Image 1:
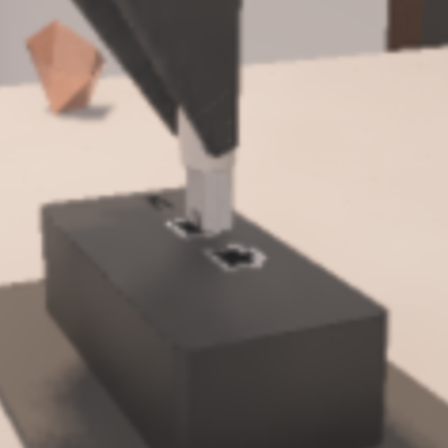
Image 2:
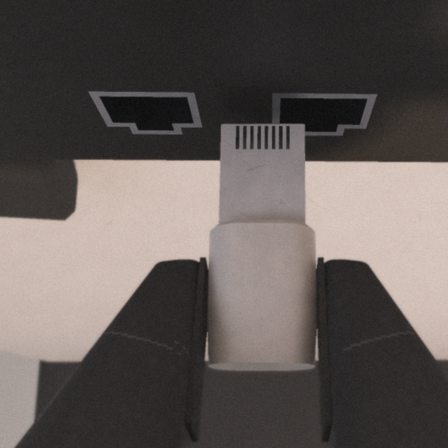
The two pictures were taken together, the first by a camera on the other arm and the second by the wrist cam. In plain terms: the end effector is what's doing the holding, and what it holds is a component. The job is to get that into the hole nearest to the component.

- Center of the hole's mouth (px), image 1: (192, 227)
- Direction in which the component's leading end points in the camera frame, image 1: [0.01, 0.93, 0.36]
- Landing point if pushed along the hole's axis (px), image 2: (263, 114)
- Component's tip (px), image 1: (208, 224)
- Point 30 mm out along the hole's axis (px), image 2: (325, 315)
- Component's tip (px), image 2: (263, 134)
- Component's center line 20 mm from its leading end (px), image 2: (262, 267)
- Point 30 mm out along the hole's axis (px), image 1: (190, 110)
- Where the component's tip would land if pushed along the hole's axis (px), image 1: (208, 237)
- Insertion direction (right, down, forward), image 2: [0.00, -0.98, 0.22]

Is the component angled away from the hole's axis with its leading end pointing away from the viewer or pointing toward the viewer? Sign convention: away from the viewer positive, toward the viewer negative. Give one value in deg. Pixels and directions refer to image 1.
0.0
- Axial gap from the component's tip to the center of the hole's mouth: 3 mm
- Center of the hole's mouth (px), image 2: (321, 111)

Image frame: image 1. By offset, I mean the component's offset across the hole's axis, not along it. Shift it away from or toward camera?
Away
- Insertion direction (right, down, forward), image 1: [0.01, 0.93, 0.36]
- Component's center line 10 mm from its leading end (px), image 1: (208, 185)

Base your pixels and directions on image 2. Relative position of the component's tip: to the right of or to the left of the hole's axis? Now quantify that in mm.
Left, 8 mm
